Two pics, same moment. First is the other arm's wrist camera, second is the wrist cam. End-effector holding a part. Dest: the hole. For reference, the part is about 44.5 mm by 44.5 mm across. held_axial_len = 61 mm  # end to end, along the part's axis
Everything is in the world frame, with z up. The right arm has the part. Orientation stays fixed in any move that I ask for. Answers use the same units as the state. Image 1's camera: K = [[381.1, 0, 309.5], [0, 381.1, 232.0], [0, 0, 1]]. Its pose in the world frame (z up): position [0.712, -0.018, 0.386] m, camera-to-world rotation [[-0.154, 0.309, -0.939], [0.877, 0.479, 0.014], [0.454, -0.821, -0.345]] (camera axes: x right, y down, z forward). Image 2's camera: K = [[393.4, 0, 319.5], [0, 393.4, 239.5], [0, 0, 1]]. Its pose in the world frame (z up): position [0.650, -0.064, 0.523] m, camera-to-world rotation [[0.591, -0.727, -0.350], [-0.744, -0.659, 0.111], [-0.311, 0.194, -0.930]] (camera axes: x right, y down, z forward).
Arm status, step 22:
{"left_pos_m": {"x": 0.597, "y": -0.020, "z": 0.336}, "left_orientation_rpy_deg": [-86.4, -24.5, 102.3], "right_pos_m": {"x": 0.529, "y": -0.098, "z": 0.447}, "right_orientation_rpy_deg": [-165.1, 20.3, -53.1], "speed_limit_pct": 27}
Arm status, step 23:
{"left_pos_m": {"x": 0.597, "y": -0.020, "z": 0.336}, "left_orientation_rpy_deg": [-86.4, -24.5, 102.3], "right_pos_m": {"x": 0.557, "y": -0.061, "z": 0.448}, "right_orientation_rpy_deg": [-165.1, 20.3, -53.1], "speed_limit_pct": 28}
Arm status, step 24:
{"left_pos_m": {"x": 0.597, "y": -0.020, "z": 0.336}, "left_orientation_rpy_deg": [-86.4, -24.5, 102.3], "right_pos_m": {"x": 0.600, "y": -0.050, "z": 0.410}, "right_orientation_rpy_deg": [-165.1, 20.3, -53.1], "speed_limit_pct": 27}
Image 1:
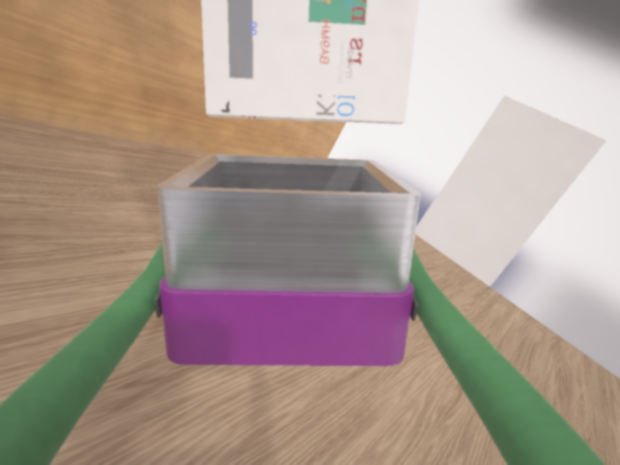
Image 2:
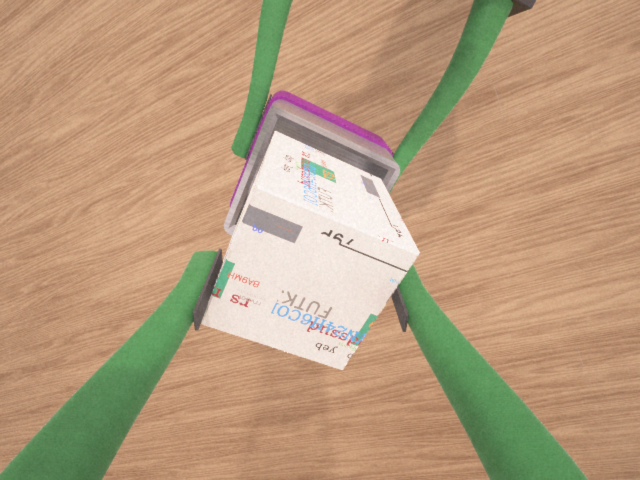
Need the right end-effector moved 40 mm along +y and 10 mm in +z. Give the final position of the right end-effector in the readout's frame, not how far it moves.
{"x": 0.600, "y": -0.010, "z": 0.420}
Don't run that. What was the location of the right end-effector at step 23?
{"x": 0.557, "y": -0.061, "z": 0.448}
